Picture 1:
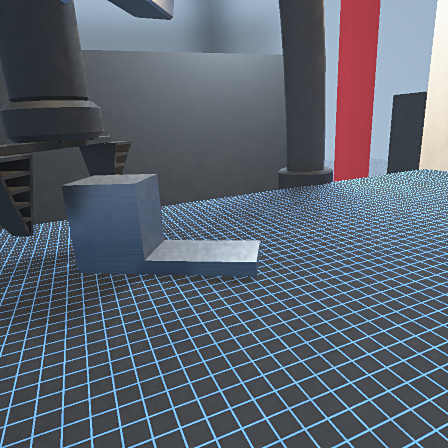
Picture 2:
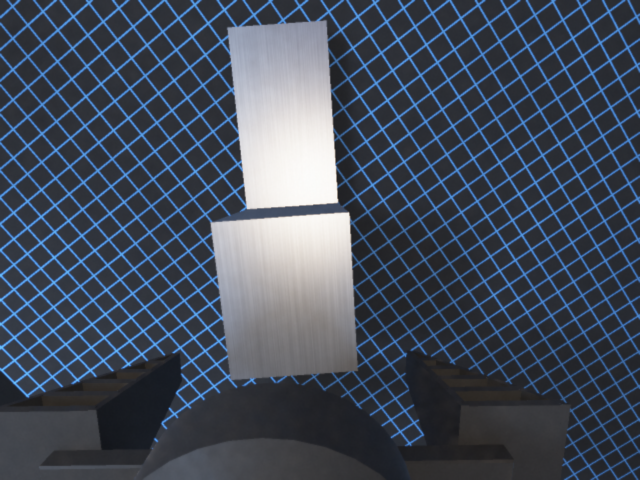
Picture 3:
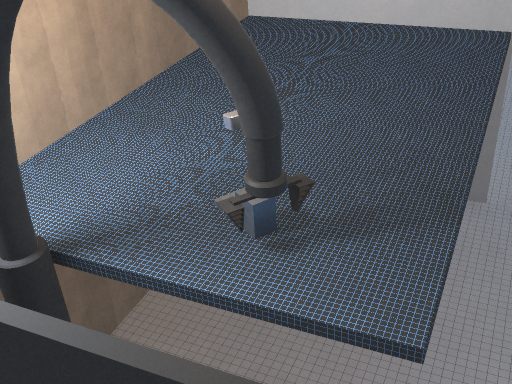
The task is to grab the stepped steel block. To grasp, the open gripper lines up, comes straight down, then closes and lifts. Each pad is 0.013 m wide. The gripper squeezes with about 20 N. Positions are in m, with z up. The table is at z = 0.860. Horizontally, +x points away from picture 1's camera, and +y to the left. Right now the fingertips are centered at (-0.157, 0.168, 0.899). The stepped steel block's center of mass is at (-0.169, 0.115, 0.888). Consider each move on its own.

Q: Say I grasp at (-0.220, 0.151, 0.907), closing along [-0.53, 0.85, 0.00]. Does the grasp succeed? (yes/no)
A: no

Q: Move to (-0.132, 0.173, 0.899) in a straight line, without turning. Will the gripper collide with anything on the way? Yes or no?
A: No

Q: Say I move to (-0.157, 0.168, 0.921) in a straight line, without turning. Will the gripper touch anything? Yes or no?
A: No
